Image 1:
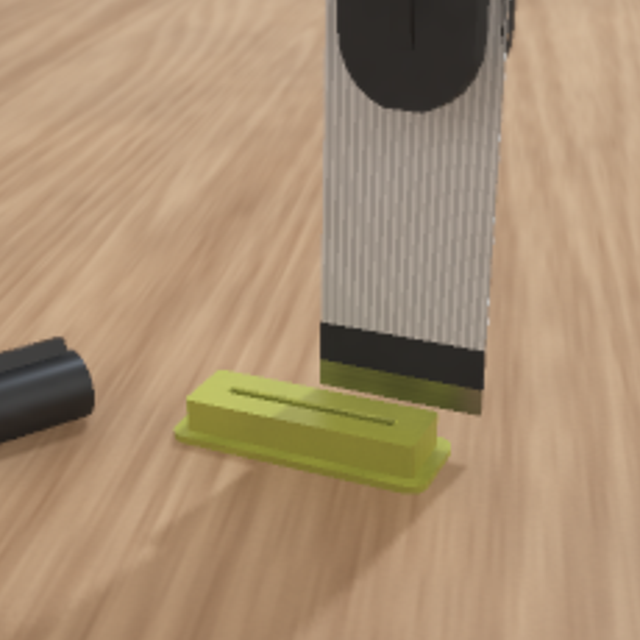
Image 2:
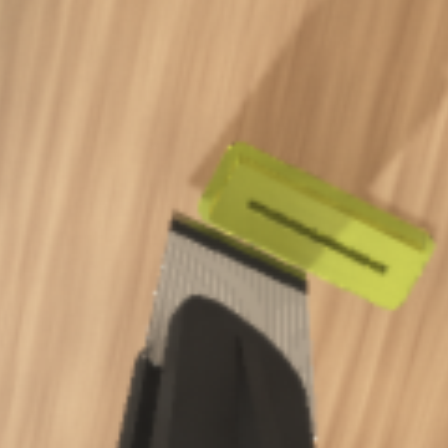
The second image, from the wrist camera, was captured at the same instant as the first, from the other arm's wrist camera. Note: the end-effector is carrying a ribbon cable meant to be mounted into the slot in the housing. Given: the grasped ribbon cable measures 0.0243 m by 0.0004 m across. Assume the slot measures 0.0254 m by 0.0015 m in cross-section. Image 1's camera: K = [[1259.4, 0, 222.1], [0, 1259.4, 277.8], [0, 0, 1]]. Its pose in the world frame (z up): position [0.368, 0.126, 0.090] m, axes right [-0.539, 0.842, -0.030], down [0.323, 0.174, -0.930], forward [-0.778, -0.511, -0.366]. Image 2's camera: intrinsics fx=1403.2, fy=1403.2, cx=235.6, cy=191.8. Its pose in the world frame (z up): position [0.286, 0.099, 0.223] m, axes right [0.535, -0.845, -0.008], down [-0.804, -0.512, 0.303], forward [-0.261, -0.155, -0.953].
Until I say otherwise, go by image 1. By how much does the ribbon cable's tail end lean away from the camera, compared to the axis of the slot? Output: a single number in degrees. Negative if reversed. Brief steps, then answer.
If it were straight, the ribbon cable would be seen about 63° from end-on
It's seen about 63° from end-on
Its tail end leans 63 - 63 = 0°
Answer: 0
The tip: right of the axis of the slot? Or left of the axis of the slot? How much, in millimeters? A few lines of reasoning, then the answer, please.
Tip at (398,399), slot at (309,405)
Gap along the axis ≈ 0.3 mm
Pushed straight in, it lands at (398,401)
Its miss has a component of 88.6 px right
Scale that way ≈ 6.99 px/mm
Offset = 88.6 / 6.99 = 12.7 mm
Answer: 12.7 mm right
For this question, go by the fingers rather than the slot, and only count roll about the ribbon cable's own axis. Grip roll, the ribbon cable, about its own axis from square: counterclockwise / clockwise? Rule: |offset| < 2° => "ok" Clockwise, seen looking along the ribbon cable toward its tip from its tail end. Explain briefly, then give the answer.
Across its tip, its midline runs from (323,384) to (477,415)
Square in the fingers, that would run from (332,377) to (470,422)
So it's rolled about 13° counterclockwise
Answer: Counterclockwise
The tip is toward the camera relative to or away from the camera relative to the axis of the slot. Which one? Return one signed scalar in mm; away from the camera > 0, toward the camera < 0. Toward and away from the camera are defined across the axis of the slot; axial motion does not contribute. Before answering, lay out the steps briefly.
Image 1: tip at (398,399), slot at (309,405)
Image 2: tip at (239,242), slot at (317,238)
Let g be the gap along the axis, d the offset away from image 1's camera, and s the offset to the right in image 1
s ≈ 12.7 mm
In image 1 it looks 0.9 mm out along the axis: 0.89 g + 0.46 d - 0.02 s = 0.9
In image 2 it looks -1.0 mm out along the axis: 0.34 g + 0.91 d - 0.23 s = -1.0
Solving: g = 0.3 mm, d = 2.0 mm
Answer: 2.0
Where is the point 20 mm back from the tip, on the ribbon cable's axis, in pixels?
(403,269)
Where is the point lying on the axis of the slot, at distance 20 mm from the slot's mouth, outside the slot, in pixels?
(309,276)
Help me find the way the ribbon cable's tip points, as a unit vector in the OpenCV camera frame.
[0.01, 0.93, 0.37]
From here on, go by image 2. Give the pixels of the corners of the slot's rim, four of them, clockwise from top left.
(251,200), (388,267), (383,274), (247,208)
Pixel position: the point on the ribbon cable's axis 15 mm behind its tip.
(237,275)
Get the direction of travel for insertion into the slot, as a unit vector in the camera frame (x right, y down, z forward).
[0.01, -0.30, 0.95]
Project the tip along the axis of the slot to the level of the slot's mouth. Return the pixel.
(239,241)
